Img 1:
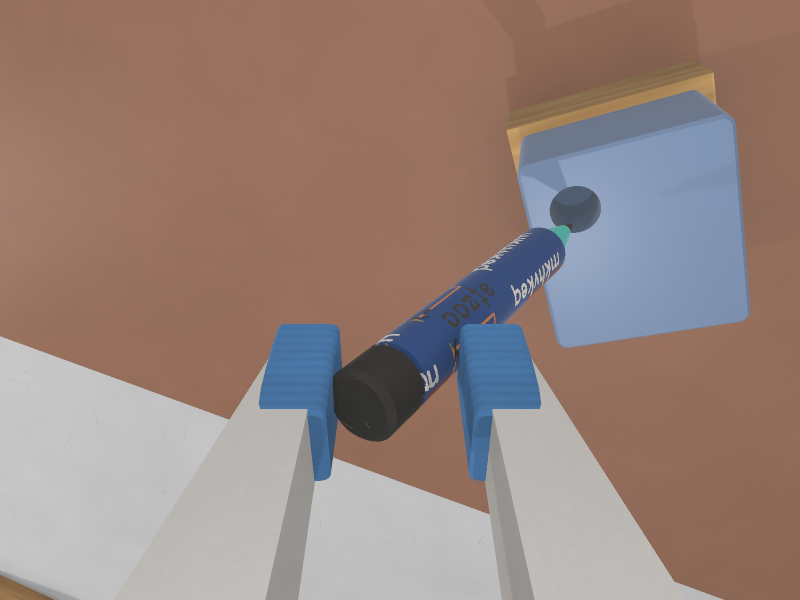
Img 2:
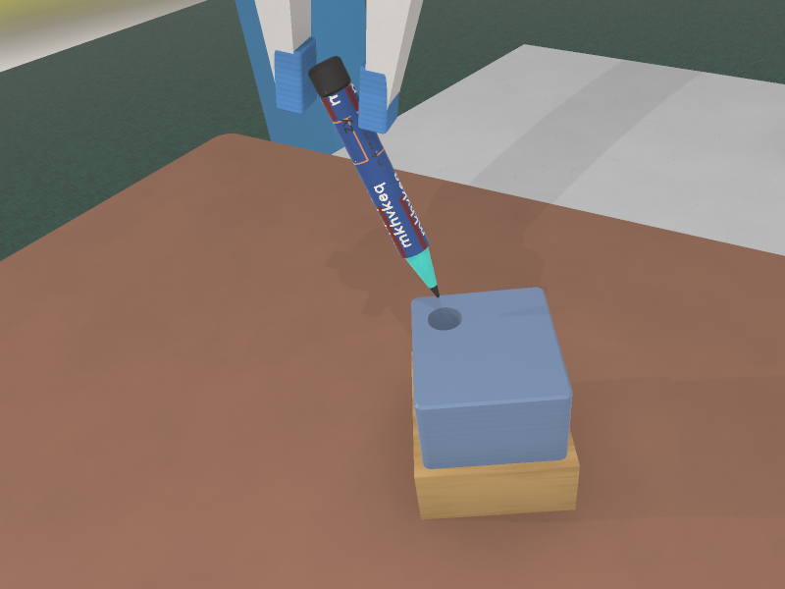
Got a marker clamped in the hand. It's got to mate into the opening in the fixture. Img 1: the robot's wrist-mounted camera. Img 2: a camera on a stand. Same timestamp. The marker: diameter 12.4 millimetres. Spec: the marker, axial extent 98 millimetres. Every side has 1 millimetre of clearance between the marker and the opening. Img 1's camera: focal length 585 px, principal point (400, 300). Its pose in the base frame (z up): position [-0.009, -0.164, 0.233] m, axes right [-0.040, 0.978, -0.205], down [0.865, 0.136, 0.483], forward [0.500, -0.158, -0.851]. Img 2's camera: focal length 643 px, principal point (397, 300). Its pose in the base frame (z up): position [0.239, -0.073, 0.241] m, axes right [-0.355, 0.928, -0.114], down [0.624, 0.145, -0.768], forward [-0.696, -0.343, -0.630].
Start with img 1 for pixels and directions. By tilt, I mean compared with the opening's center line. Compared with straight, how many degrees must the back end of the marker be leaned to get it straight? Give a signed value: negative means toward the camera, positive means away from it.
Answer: +9°

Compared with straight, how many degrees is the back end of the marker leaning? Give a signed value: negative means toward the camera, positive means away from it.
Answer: -9°

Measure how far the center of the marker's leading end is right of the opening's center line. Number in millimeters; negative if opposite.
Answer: -1.8
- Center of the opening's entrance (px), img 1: (575, 209)
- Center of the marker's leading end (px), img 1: (570, 226)
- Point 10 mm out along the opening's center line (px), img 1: (576, 222)
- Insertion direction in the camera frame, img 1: [0.20, -0.48, 0.85]
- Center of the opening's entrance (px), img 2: (444, 318)
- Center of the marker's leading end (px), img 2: (438, 296)
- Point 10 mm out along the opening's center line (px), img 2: (443, 300)
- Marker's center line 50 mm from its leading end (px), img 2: (384, 188)
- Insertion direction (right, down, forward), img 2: [0.11, 0.77, 0.63]
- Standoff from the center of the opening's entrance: 11.7 mm
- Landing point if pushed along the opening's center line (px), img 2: (440, 318)
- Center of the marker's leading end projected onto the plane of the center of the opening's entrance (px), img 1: (568, 210)
